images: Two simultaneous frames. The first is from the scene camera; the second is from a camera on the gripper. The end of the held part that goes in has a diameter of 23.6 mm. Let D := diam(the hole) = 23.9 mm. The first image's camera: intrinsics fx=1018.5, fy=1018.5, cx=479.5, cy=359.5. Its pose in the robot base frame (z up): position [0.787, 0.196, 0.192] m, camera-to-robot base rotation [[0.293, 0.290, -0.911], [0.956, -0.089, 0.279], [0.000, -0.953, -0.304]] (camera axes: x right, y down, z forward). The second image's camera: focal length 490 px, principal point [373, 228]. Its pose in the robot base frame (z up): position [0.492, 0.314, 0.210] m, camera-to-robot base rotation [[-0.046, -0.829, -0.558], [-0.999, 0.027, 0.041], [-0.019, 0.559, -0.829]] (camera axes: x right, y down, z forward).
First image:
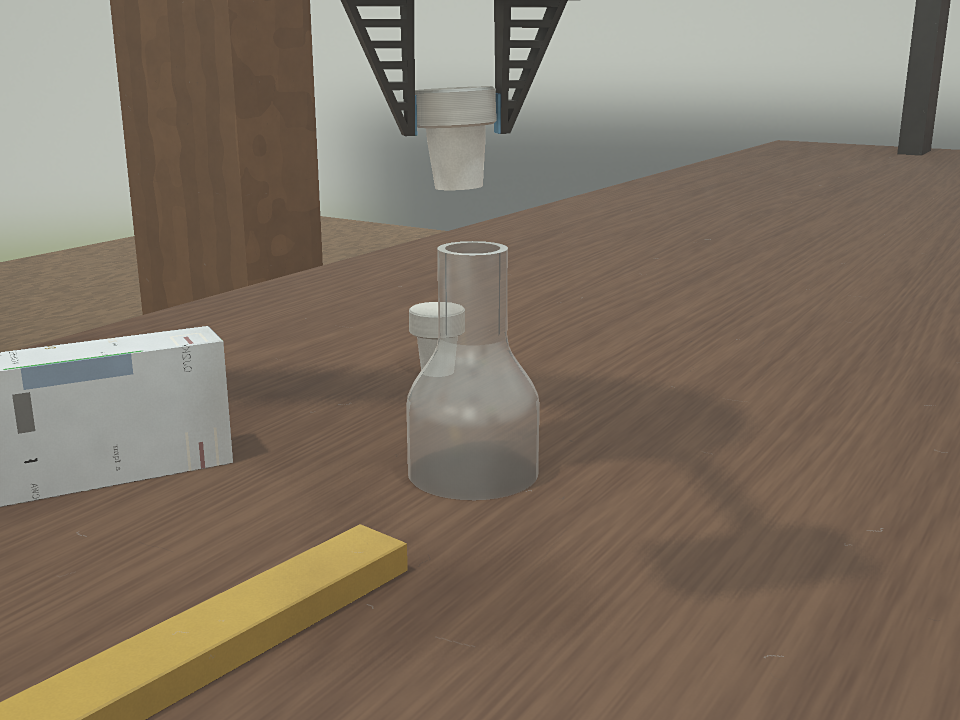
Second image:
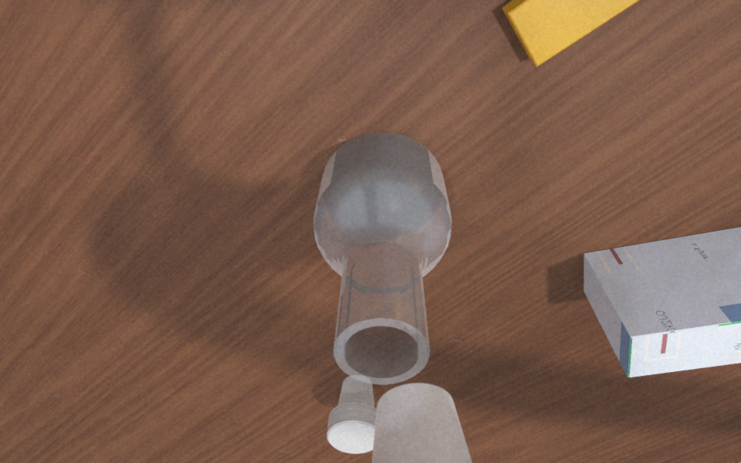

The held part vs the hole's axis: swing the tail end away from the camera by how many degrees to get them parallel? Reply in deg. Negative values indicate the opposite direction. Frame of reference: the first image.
-1
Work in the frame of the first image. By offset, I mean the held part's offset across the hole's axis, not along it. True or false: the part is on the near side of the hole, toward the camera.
True
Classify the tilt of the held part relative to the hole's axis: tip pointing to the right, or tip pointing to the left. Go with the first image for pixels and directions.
Right
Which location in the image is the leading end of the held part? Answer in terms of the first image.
[459, 187]
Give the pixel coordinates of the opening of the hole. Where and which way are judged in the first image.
[472, 248]
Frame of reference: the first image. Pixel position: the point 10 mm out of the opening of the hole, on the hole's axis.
[472, 224]
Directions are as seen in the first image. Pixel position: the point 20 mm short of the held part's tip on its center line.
[456, 137]
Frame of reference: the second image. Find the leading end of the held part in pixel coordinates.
[415, 406]
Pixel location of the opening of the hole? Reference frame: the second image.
[381, 353]
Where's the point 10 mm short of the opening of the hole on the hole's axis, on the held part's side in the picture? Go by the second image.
[381, 379]
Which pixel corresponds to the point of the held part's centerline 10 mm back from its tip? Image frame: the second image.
[419, 444]
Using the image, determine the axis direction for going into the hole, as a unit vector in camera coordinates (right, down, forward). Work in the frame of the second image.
[0.02, -0.56, 0.83]
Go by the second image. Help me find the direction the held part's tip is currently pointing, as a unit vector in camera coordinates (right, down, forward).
[-0.02, -0.59, 0.81]
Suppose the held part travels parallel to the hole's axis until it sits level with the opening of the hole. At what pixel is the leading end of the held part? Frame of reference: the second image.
[410, 327]
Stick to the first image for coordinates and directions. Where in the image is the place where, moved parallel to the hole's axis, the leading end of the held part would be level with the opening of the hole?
[459, 254]
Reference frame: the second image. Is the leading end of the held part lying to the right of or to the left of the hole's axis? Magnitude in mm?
9.1 mm right
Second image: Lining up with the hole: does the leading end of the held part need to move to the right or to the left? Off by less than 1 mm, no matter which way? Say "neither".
Left
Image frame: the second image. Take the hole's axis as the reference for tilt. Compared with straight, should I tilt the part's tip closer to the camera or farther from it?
Farther from the camera.
